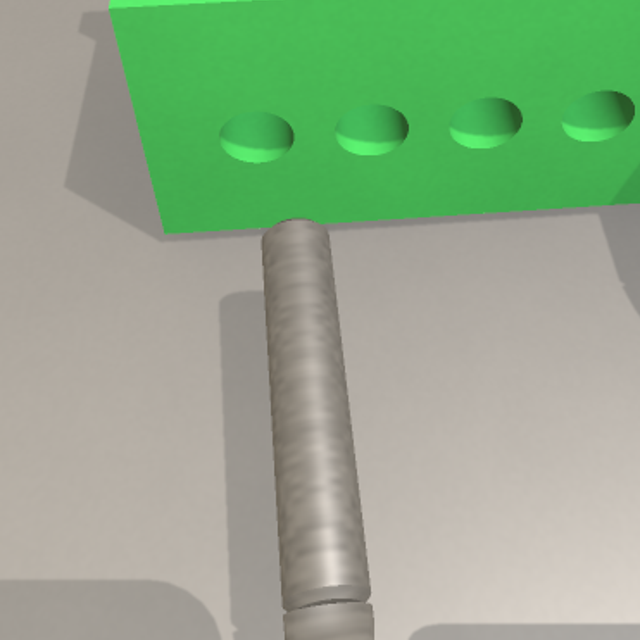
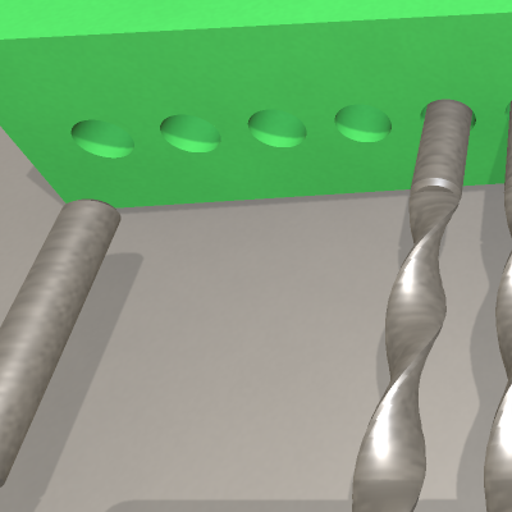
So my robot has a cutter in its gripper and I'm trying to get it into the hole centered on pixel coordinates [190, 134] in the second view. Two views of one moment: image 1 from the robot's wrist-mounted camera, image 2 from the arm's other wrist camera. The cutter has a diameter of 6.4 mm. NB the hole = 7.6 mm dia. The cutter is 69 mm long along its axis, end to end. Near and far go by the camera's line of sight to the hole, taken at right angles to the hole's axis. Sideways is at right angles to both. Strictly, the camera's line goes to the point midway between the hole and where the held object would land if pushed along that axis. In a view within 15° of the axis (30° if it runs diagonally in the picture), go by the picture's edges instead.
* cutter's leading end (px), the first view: (294, 233)
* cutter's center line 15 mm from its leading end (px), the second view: (39, 324)

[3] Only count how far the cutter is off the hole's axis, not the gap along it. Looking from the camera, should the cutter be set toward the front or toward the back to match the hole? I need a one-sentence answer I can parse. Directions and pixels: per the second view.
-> It should be set toward the front.

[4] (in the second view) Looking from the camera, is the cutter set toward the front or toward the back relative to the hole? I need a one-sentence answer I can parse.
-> It is set toward the back.
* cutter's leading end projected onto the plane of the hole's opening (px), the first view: (293, 143)
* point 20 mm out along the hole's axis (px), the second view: (122, 259)

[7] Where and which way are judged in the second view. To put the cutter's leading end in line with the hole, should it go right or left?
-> right

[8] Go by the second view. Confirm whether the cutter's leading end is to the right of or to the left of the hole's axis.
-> left
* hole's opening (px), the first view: (371, 130)
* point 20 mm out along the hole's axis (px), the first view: (388, 300)

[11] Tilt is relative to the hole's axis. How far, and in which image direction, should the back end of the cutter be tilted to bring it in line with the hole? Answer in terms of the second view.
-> 5° to the left

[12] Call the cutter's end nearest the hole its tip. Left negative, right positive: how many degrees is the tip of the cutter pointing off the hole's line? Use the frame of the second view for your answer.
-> -5°
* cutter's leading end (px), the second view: (93, 210)
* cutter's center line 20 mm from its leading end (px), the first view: (313, 448)
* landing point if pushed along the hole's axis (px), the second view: (134, 143)

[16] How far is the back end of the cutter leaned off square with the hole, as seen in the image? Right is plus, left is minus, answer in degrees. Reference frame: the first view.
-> 3°
